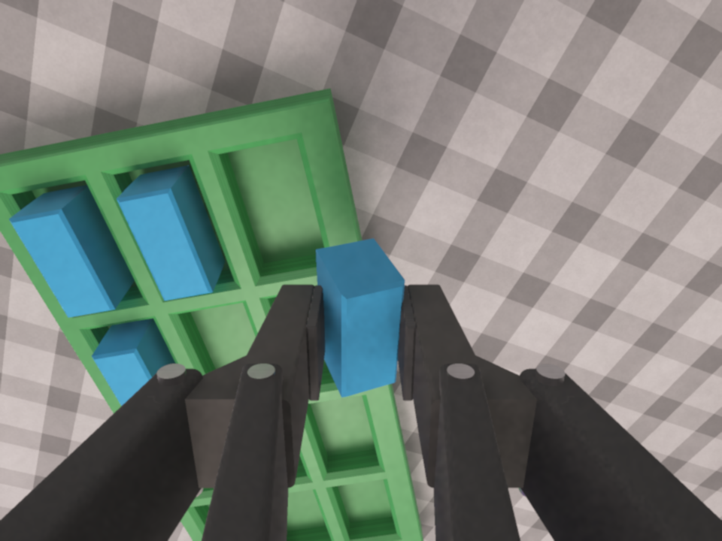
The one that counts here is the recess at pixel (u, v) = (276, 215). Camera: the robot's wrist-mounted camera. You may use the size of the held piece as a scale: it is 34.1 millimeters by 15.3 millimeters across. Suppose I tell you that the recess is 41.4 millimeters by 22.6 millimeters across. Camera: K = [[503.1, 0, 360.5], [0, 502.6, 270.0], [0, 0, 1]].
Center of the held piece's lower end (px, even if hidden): (344, 294)
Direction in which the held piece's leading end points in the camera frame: [-0.36, -0.56, 0.75]
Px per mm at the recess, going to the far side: 3.1
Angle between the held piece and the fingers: 26°
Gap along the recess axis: 23.7 mm
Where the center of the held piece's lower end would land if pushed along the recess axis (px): (344, 252)
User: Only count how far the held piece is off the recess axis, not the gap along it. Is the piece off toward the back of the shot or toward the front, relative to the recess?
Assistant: Toward the back
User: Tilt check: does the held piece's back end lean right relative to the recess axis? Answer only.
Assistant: Yes
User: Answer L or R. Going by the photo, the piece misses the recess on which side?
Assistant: R
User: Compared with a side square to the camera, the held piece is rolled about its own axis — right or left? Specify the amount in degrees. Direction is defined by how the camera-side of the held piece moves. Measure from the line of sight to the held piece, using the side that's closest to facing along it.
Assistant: 23° right
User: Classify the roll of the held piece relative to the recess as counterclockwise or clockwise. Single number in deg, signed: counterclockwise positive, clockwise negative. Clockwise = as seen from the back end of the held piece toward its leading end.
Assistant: -11
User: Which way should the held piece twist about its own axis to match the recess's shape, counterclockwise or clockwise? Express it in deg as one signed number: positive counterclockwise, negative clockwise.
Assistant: 11
